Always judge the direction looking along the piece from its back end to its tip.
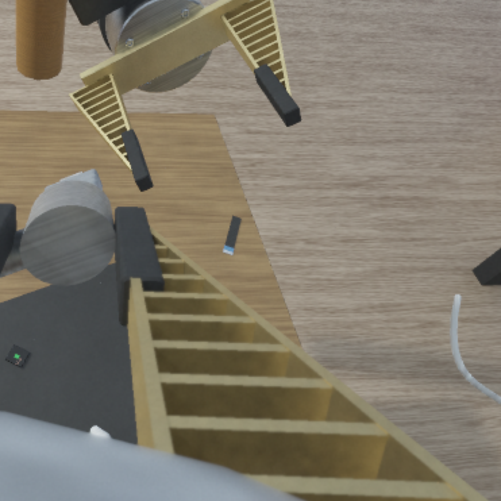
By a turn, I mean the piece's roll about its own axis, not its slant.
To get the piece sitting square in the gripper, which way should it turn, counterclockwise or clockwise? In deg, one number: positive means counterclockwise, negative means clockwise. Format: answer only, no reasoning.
-22
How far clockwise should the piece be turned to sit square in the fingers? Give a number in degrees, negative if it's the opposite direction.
22
